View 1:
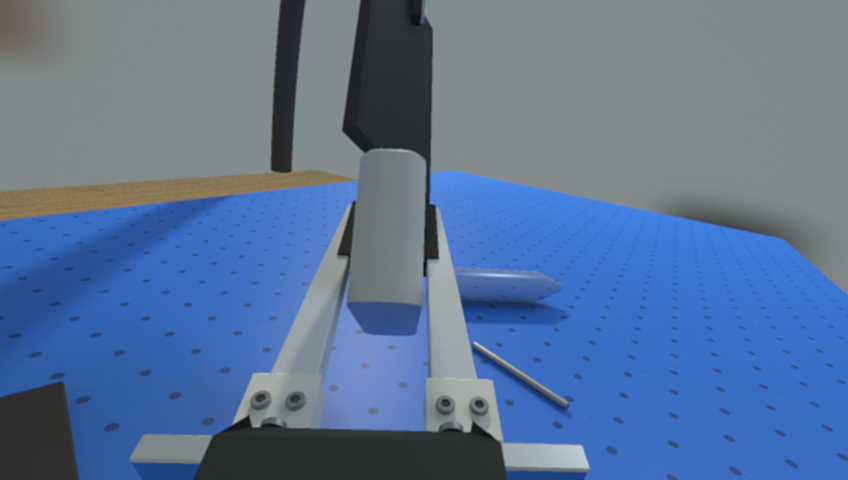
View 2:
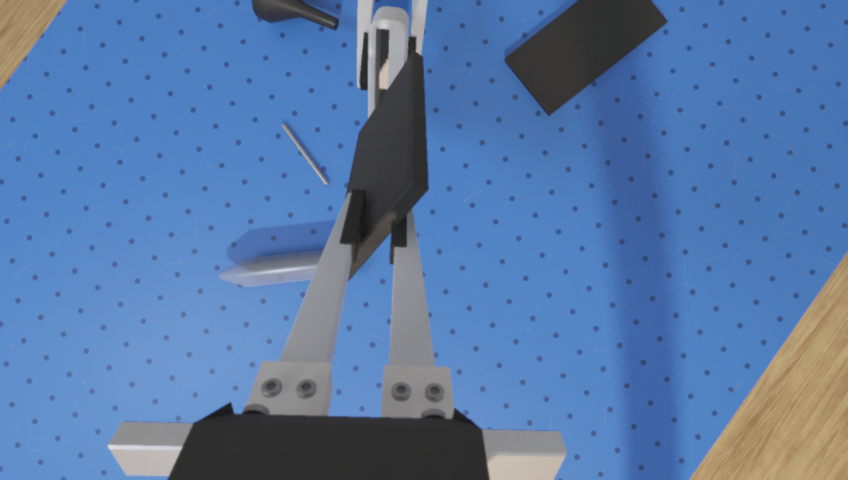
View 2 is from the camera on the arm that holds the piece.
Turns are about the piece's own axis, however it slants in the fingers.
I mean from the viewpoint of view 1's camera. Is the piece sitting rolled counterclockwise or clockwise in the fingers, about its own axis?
counterclockwise
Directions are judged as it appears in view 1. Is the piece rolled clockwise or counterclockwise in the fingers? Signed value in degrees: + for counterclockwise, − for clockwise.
30.2
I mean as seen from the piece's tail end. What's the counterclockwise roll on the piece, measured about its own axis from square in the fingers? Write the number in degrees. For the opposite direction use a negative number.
-30.2
